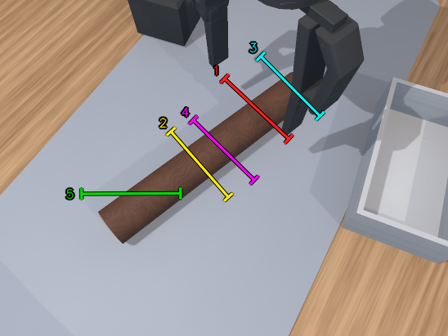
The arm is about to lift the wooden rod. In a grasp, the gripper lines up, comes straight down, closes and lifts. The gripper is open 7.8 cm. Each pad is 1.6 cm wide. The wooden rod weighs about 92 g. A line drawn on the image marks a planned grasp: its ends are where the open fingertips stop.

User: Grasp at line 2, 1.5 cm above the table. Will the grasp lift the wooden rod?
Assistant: Yes.
